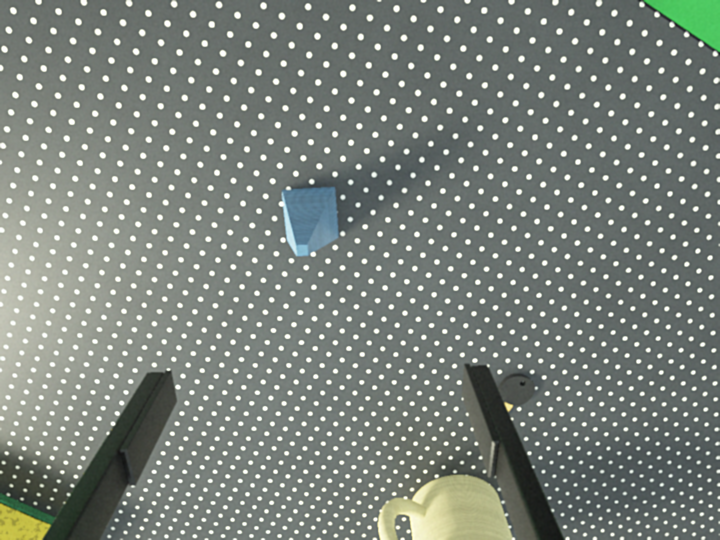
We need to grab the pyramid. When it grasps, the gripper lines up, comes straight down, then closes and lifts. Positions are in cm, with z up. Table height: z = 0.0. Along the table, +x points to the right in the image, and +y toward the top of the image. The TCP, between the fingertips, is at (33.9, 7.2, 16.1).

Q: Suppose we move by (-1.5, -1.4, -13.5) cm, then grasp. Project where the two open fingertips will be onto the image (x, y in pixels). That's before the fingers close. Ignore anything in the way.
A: (231, 250) and (379, 248)

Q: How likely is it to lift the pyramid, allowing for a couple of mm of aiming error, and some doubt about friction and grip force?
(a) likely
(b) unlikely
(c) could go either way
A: c

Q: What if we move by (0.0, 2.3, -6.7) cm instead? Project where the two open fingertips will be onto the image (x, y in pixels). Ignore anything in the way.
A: (223, 226) and (430, 222)

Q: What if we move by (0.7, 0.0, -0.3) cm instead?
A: (205, 377) and (485, 371)

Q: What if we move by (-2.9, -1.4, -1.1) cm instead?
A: (96, 403) and (356, 397)

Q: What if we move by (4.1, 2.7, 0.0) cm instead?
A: (323, 293) and (633, 287)
